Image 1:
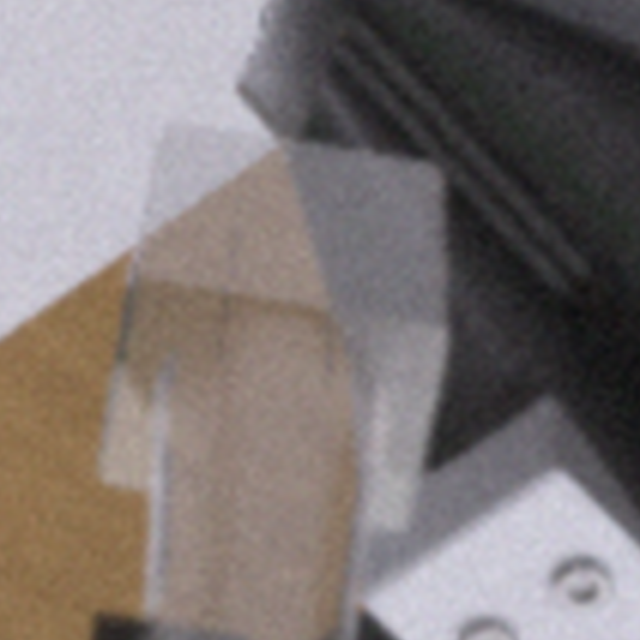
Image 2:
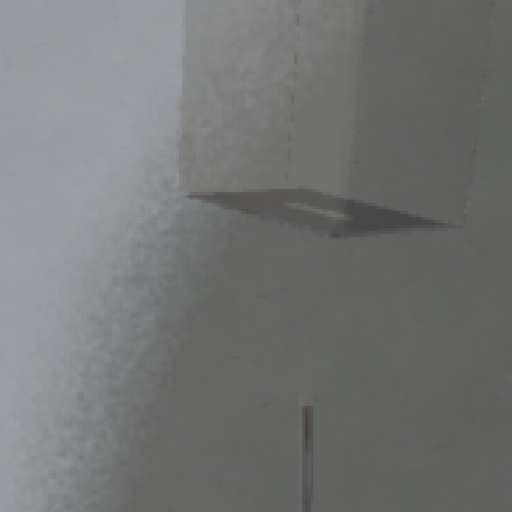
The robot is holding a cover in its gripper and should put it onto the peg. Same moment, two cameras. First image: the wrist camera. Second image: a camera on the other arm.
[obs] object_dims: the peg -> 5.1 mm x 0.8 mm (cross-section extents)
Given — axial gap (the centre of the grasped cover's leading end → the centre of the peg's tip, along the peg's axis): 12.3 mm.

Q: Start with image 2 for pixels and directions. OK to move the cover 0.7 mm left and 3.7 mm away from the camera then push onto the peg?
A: Not yet. Swing the cover's rear end 4° left and 4° away from the camera, pivoting on its leading end. Turn it 41° clockwise, as seen from its rear end. Then make that move, and guide it straight on.
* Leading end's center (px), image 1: (286, 235)
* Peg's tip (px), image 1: (265, 116)
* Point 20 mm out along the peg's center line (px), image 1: (210, 241)
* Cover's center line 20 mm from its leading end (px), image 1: (272, 385)
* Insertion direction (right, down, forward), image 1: [0.17, -0.50, 0.85]
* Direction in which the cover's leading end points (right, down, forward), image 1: [0.07, -0.50, 0.86]
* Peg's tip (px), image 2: (306, 398)
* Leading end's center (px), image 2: (318, 210)
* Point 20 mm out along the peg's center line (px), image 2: (307, 70)
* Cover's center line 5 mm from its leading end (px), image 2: (325, 122)
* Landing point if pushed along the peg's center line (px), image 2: (316, 411)
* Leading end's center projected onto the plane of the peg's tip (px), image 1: (315, 158)
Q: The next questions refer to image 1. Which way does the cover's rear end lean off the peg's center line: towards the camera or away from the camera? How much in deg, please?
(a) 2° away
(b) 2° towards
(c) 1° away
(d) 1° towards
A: b
